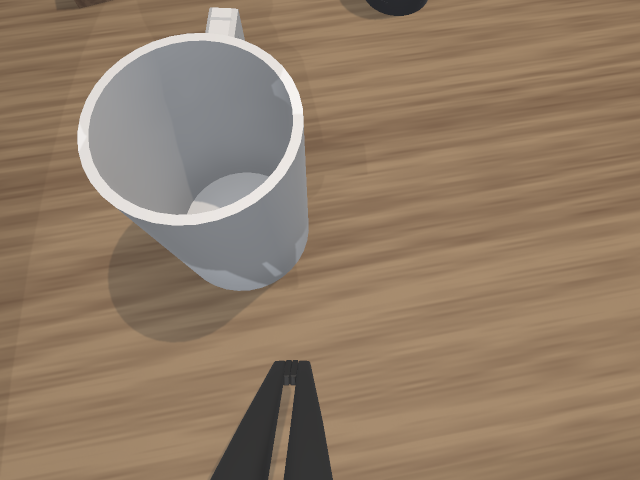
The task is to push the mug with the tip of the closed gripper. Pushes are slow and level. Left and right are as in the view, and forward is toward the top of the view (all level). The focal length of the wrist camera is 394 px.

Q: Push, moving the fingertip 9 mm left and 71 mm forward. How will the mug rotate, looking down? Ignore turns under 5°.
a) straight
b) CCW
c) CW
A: b

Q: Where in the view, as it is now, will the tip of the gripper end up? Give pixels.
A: (276, 211)

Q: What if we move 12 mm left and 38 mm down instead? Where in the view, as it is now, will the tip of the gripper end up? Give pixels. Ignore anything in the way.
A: (272, 365)

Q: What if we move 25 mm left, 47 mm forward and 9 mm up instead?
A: (236, 252)
